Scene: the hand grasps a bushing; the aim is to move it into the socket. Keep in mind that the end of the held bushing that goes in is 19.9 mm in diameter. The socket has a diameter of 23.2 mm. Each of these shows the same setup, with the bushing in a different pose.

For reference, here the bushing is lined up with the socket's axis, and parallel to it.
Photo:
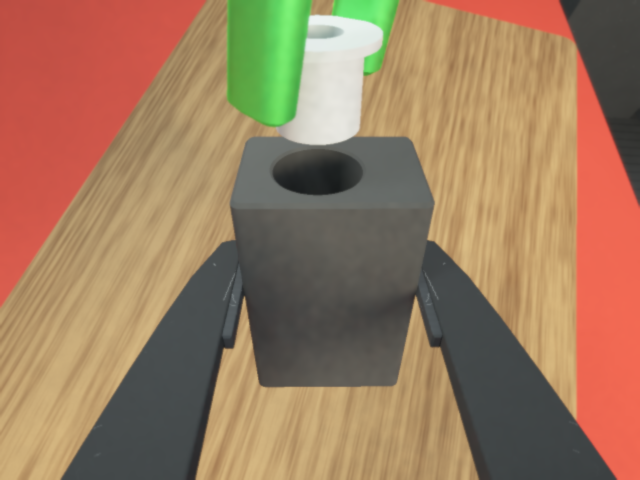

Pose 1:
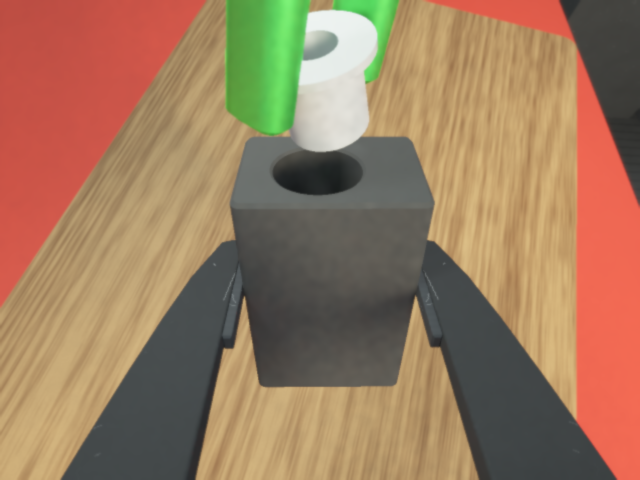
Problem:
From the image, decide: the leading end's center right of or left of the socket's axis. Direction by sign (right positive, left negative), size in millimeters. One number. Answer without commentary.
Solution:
+2.6
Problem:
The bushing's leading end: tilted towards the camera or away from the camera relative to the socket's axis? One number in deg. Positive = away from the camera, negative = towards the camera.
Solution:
+14
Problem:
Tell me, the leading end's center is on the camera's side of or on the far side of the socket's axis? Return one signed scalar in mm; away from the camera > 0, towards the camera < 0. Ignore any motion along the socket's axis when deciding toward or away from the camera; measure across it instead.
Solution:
+3.9

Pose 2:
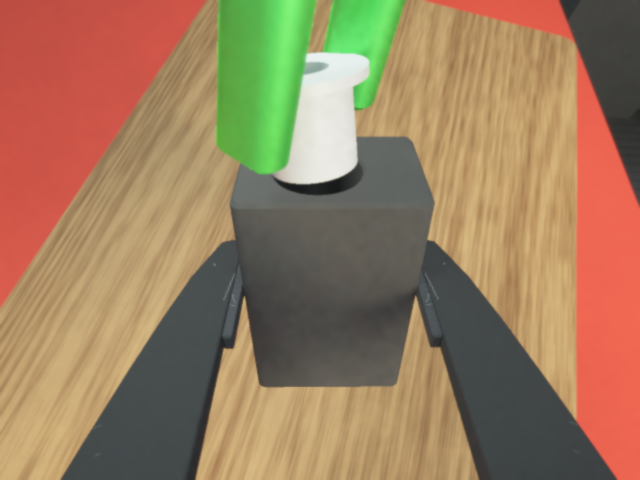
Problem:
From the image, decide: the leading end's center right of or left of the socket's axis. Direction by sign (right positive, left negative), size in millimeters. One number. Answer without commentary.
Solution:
-1.0
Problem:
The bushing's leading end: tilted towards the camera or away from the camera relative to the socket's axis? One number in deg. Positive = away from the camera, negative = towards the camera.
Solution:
-6
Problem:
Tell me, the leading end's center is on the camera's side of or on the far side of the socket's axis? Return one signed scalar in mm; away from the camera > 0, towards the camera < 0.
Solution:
-9.7

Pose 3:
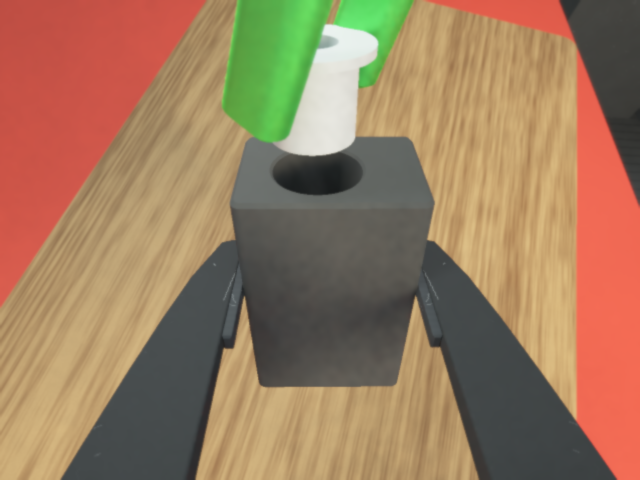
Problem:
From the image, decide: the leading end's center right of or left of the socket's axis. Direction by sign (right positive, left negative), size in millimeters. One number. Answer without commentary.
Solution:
-1.2
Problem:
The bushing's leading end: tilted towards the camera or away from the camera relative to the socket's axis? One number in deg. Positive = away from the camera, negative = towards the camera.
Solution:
0
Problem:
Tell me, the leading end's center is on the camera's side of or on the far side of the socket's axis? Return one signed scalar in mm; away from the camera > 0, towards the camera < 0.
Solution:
-2.6
